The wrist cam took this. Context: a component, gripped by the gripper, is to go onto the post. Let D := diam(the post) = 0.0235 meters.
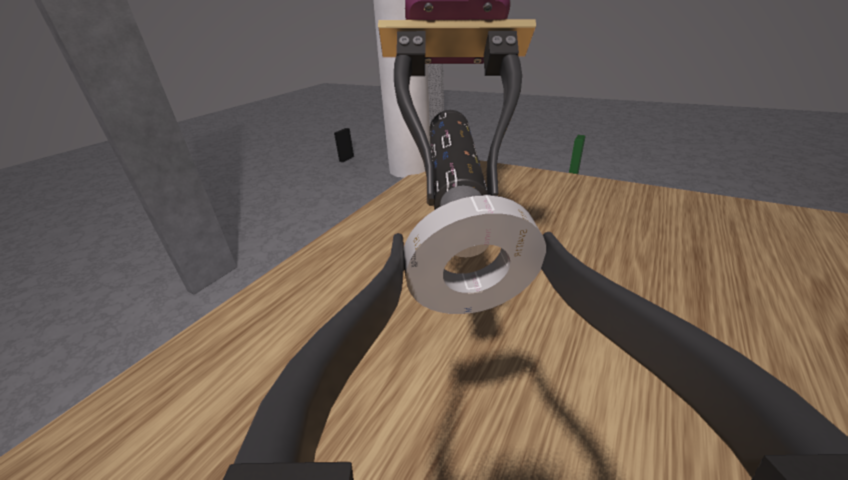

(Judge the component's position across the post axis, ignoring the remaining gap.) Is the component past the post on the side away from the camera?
No
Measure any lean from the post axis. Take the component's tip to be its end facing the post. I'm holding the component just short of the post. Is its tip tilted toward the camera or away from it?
Toward the camera.
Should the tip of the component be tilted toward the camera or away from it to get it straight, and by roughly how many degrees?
Away from the camera, 6°
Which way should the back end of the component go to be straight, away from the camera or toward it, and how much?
Toward the camera, 6 degrees.
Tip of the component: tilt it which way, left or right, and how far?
8° to the right
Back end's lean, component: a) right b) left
a
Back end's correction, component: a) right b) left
b
